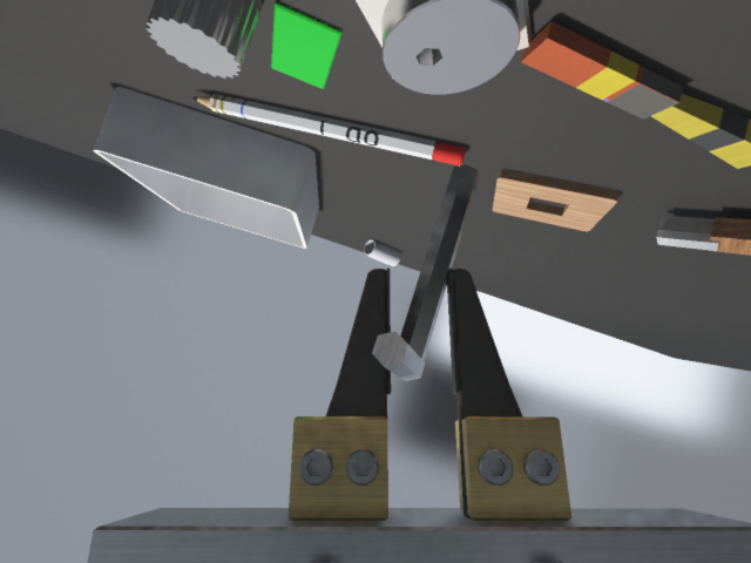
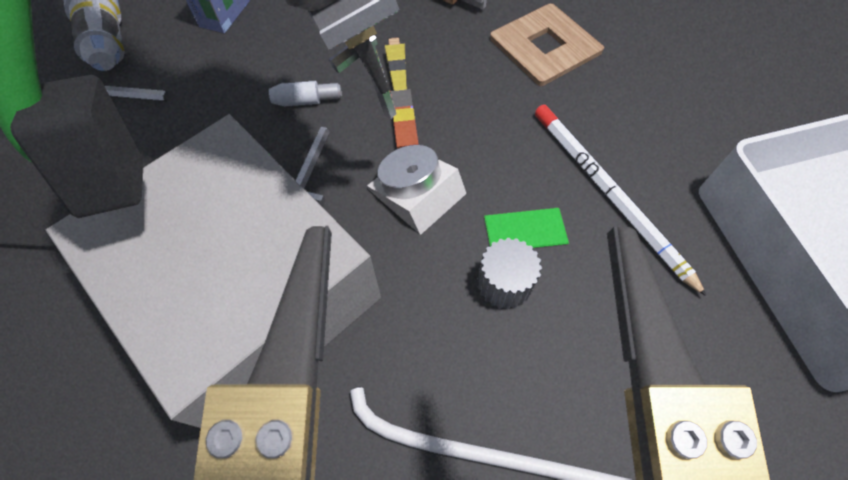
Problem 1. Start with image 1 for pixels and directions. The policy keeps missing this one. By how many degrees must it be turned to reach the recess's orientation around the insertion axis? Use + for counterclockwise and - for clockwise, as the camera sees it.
7.4°
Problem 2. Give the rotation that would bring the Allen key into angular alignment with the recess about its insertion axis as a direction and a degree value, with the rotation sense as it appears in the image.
anticlockwise 7.4 deg
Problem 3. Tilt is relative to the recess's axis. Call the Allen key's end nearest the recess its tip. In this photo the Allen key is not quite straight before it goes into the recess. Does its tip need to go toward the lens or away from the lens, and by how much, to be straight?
Toward the lens, 5.7°
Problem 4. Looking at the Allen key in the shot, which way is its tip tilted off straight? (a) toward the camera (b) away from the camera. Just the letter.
b
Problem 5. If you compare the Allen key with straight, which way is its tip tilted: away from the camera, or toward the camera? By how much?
Away from the camera, 5.7 degrees
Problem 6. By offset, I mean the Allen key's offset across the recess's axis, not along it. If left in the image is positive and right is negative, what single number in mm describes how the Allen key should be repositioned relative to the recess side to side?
+6 mm
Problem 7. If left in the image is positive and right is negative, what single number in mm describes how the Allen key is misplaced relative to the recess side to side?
-6 mm
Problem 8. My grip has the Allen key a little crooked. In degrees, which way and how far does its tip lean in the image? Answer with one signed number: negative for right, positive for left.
-19.9°
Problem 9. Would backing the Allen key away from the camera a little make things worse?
Yes
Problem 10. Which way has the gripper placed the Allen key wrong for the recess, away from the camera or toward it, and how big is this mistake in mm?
Away from the camera, 2 mm.
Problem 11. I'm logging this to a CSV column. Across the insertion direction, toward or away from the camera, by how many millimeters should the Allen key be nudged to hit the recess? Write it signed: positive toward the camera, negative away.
2
